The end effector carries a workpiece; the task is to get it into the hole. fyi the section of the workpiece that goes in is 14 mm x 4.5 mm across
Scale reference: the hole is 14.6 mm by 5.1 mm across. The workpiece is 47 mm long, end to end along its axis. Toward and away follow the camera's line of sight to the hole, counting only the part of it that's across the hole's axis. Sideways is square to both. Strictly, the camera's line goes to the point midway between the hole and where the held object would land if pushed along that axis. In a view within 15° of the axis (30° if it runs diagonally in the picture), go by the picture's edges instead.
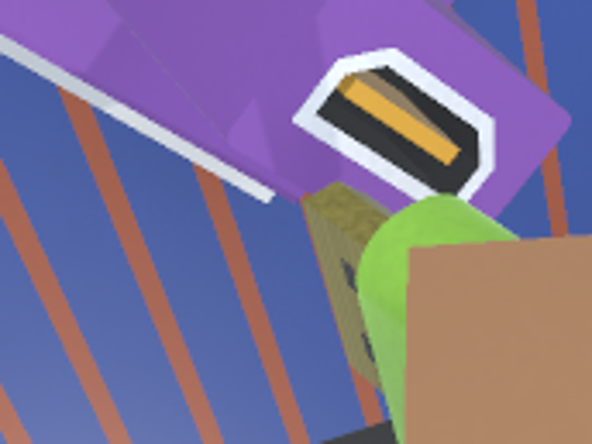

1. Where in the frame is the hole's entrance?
[410, 129]
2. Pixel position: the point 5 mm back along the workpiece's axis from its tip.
[395, 301]
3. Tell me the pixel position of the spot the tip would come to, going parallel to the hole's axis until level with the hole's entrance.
[324, 236]
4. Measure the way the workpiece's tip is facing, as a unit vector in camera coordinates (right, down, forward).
[-0.58, -0.50, 0.64]
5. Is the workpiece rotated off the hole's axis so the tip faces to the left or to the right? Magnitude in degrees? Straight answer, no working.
left, 8°
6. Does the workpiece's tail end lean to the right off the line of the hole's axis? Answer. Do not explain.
yes
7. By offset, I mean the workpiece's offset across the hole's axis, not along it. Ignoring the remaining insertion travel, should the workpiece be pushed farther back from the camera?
No.
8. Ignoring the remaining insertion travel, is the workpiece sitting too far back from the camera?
Yes.
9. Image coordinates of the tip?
[352, 268]
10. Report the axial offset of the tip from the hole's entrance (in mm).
3.9 mm
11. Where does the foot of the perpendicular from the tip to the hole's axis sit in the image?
[439, 159]
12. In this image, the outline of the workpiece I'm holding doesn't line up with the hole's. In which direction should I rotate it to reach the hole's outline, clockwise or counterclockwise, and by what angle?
Counterclockwise, 35°.
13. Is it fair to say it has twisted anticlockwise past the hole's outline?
No
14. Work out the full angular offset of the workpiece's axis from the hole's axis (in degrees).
8°
